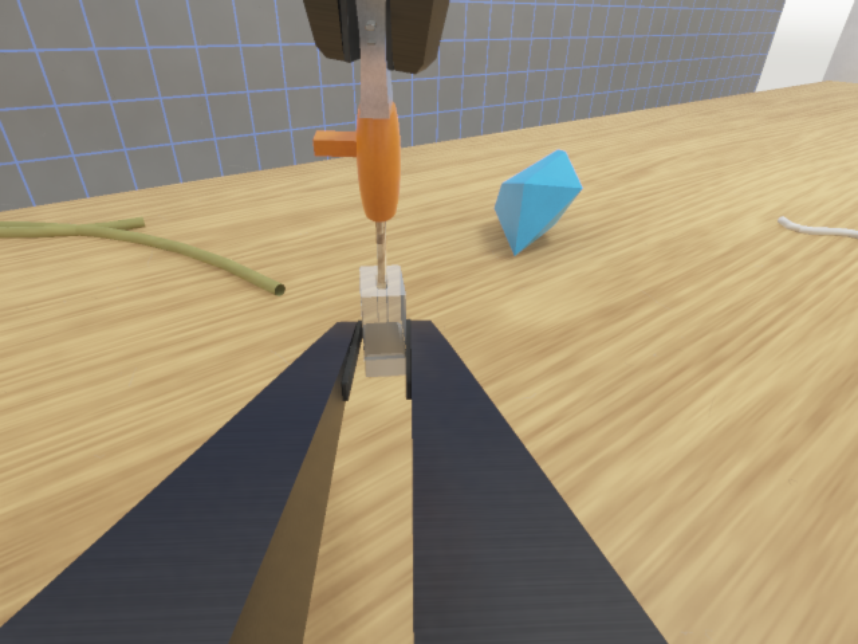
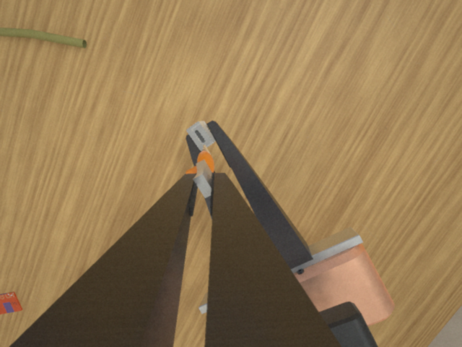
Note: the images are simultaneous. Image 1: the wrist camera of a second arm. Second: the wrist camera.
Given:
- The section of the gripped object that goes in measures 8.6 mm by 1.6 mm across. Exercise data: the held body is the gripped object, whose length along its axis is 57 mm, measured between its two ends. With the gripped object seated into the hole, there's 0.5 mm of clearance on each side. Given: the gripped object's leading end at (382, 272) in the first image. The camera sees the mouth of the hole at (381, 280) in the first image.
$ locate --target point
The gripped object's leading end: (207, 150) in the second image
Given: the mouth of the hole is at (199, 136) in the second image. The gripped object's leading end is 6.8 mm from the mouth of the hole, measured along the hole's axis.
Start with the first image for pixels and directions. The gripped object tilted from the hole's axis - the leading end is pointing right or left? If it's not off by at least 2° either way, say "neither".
neither
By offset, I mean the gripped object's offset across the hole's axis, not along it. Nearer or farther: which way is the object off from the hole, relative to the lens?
Nearer
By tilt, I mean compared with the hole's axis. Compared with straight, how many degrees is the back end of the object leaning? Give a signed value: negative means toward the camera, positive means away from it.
-12°
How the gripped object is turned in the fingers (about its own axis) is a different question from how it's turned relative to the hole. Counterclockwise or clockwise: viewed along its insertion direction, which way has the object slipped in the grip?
It has slipped counterclockwise in the grip.
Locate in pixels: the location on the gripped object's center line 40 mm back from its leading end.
(376, 81)
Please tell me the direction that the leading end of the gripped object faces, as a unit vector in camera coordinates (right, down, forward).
[-0.04, 0.74, 0.67]
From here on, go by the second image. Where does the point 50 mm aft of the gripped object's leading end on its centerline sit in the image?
(204, 180)
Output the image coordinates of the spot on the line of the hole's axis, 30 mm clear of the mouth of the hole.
(190, 140)
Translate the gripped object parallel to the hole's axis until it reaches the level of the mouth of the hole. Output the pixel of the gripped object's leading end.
(208, 149)
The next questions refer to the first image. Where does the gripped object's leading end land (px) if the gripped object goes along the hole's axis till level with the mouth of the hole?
(383, 299)
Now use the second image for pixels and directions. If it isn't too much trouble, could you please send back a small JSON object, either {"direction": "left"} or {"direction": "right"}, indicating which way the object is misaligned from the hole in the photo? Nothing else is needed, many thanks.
{"direction": "right"}
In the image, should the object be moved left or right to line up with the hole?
Left
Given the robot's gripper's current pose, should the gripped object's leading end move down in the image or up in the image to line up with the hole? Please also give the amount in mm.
up, 9 mm
